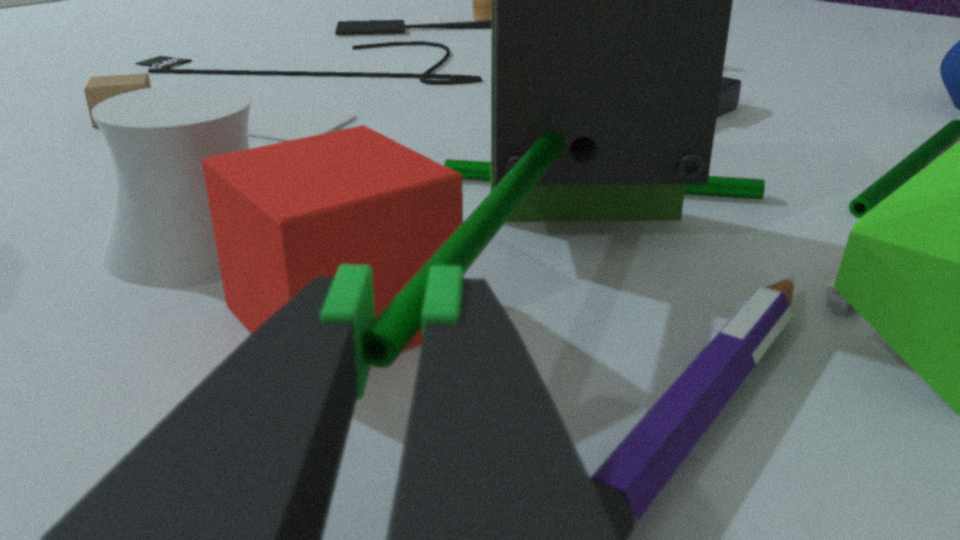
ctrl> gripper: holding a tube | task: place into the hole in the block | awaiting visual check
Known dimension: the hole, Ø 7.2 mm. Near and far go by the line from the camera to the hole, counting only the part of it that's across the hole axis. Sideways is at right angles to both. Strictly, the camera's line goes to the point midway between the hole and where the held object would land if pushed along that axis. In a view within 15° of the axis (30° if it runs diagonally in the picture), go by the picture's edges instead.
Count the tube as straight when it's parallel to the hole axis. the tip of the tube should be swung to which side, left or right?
left
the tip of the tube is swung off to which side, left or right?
right
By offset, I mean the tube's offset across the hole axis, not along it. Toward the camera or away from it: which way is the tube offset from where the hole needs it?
Toward
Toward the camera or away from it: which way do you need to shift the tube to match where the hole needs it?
Away
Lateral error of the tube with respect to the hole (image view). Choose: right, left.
Left
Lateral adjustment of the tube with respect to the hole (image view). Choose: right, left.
Right
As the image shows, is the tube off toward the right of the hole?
No
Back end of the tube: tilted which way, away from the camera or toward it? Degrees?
Toward the camera, 8°
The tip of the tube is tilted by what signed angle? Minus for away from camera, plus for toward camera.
-8°
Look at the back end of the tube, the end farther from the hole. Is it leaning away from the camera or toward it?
Toward it
